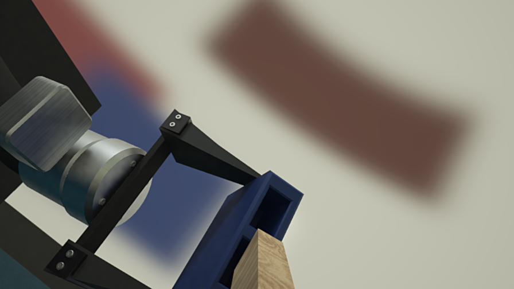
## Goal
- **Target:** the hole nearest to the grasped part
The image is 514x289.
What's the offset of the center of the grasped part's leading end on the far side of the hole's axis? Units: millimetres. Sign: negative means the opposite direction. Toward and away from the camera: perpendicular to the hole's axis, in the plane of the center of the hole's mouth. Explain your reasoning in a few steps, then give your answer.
Leading end at (258,256), hole at (243,266)
Gap along the axis ≈ 8.2 mm
Pushed straight in, it lands at (253,256)
Its miss has a component of 9.8 px to the far side
Scale that way ≈ 1.61 px/mm
Offset = 9.8 / 1.61 = 6.1 mm
Final answer: 6.1

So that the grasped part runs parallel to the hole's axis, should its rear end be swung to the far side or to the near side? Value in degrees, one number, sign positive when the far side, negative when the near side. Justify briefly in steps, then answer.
Leading end at (258,256)
30 mm back along its center line: (258,276)
If it were straight, that would be at (282,254)
The difference has a component of 21.5 px to the near side
At about 1.88 px/mm, that's 21.5 / 1.88 = 11.4 mm
Its rear end leans asin(11.4 / 30) = 22° that way, so its leading end points to the far side
Final answer: 22

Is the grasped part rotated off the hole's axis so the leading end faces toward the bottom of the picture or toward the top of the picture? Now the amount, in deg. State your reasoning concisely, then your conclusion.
Leading end at (258,256)
30 mm back along its center line: (258,276)
If it were straight, that would be at (282,254)
The difference has a component of 21.4 px toward the bottom of the picture
At about 2.21 px/mm, that's 21.4 / 2.21 = 9.7 mm
Its rear end leans asin(9.7 / 30) = 19° that way, so its leading end points toward the top of the picture
Final answer: 19 deg up

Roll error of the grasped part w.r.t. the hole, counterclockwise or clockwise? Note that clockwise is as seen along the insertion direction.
counterclockwise
